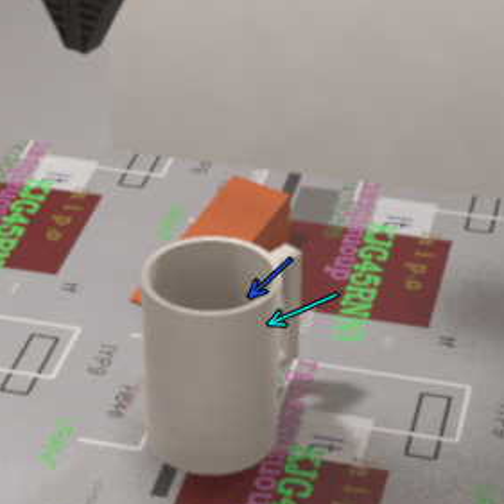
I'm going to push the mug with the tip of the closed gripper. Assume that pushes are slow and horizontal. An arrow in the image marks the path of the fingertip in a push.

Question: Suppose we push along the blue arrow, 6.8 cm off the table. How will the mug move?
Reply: It slides along with almost no turn.
